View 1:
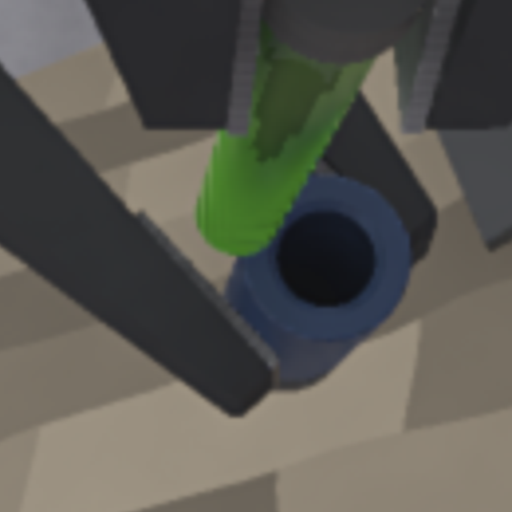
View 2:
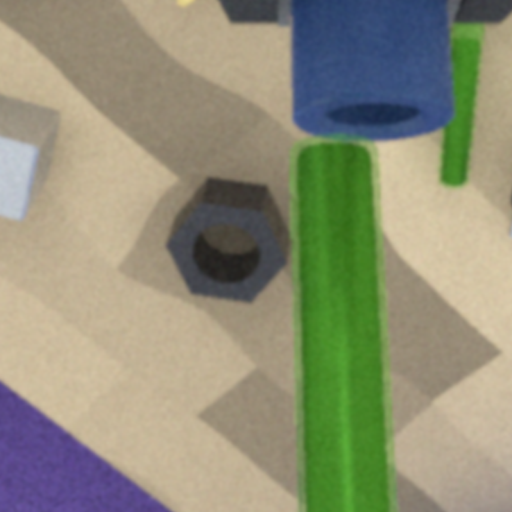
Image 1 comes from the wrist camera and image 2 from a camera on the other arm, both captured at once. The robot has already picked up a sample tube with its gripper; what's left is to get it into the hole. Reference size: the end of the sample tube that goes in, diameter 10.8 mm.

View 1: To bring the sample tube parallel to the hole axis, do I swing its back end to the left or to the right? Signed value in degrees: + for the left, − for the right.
1.1
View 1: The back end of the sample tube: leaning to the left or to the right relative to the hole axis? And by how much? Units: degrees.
right, 1.1°
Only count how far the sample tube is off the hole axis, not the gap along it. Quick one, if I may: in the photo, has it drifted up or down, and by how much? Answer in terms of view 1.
Up, 4.1 mm
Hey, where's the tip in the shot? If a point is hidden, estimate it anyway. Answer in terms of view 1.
(237, 215)
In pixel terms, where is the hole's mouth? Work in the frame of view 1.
(327, 256)
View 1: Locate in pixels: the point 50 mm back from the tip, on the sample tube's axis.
(282, 113)
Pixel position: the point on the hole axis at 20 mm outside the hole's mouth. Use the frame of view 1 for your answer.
(347, 226)
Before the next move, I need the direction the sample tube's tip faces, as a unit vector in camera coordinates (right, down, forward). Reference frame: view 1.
[-0.02, 0.22, 0.98]
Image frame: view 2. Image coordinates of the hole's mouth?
(372, 120)
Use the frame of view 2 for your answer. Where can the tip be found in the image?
(333, 144)
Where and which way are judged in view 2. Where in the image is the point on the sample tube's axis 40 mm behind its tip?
(347, 496)
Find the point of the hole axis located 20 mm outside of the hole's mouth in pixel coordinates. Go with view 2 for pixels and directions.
(378, 269)
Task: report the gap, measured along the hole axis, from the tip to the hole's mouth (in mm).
6.4 mm
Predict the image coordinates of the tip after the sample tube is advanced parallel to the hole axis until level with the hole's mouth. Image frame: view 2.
(332, 95)
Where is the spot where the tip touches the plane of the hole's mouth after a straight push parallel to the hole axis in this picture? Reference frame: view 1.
(234, 225)
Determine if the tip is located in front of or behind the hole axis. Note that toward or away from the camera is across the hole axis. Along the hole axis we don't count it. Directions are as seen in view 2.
in front
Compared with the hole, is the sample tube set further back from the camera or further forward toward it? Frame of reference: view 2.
Further forward
